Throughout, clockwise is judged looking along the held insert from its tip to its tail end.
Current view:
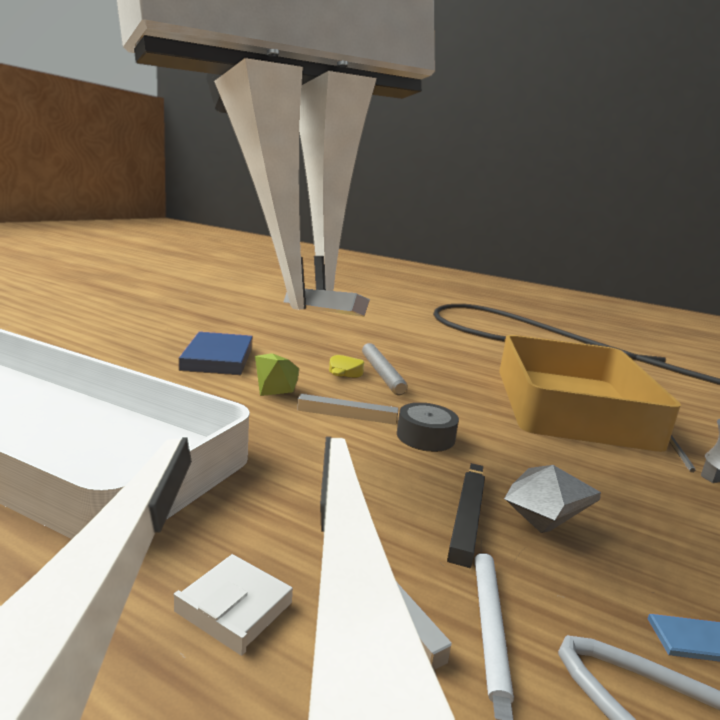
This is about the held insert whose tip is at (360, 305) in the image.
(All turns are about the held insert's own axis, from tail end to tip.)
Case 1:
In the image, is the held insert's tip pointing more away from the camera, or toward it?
toward
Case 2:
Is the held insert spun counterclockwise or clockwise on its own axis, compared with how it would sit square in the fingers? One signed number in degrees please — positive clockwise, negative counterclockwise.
24.9
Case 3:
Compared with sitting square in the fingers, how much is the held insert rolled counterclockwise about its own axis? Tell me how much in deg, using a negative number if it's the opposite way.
-24.9
